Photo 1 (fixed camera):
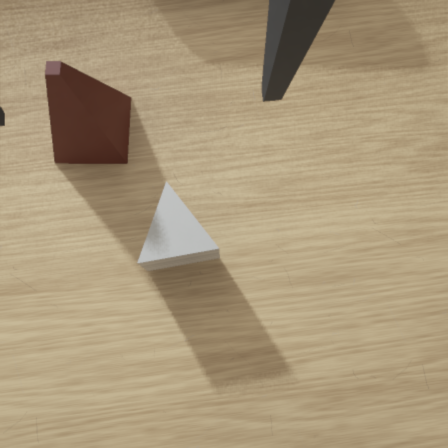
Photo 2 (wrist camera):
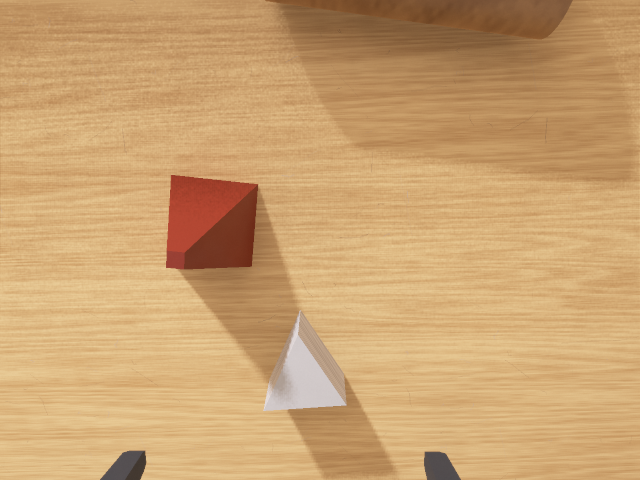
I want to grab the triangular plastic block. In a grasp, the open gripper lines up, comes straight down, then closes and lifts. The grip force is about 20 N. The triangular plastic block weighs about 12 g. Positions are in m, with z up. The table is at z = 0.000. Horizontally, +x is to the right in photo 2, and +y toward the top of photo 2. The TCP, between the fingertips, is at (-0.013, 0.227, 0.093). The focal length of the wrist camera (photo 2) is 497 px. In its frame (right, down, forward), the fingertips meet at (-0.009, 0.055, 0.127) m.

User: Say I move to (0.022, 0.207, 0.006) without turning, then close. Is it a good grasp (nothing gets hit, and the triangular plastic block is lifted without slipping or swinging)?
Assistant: No
